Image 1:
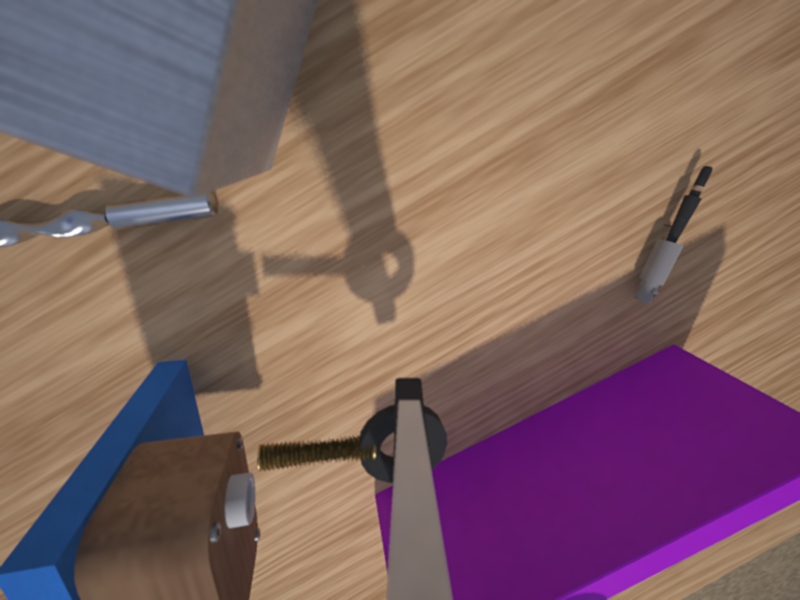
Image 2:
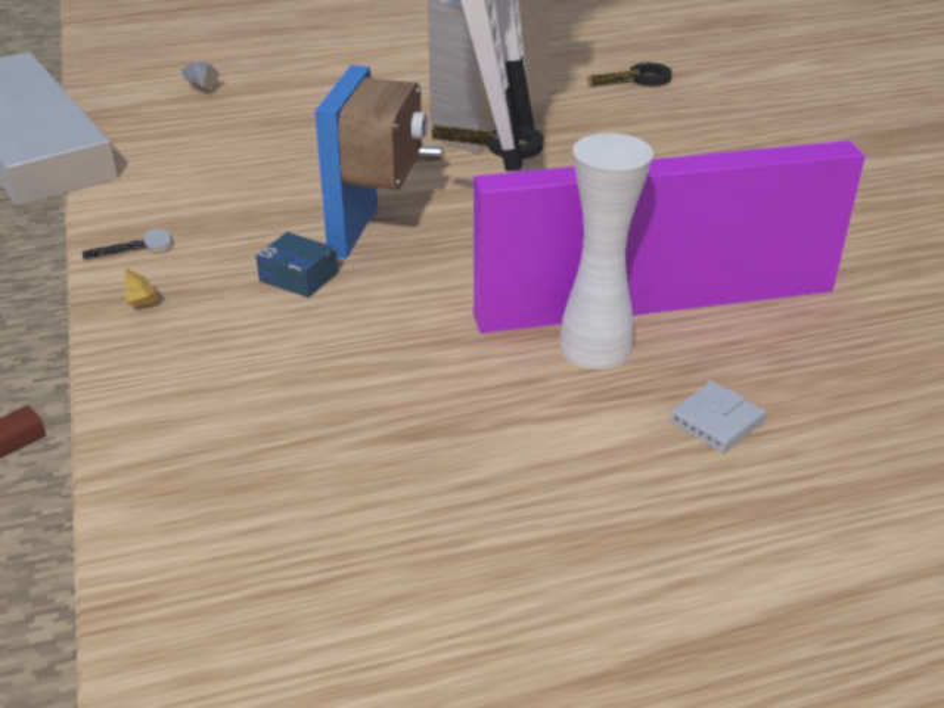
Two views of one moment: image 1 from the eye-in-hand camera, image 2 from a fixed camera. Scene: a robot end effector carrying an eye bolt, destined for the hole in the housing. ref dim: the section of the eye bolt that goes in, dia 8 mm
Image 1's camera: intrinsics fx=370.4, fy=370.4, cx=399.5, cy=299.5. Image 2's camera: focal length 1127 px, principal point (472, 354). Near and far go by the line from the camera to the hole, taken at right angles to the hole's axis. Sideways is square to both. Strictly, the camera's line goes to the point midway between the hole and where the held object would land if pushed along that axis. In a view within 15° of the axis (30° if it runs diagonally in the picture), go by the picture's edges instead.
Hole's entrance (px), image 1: (250, 497)
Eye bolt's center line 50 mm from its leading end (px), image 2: (528, 144)
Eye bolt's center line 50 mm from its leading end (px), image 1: (422, 441)
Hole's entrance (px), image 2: (424, 126)
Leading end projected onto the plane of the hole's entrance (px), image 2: (428, 130)
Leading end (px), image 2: (433, 131)
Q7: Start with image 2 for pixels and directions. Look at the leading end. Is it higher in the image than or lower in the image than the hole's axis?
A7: Lower
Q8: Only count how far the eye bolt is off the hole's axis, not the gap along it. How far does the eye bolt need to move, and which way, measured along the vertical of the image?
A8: 2 mm toward the top
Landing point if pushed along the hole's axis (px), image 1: (250, 458)
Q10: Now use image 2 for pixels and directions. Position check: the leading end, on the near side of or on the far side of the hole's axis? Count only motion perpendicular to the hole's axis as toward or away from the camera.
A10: Far side
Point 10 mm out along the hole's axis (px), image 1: (286, 492)
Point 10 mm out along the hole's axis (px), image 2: (443, 128)
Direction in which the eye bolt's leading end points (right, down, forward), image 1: [-0.98, 0.02, -0.21]
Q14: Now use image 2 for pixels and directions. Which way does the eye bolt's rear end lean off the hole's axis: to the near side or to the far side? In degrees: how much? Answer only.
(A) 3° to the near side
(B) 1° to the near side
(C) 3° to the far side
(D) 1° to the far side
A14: A
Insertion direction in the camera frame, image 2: [-0.97, -0.14, 0.18]
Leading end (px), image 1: (259, 457)
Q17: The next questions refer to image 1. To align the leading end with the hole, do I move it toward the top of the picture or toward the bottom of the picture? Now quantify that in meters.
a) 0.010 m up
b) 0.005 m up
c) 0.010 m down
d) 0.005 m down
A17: c
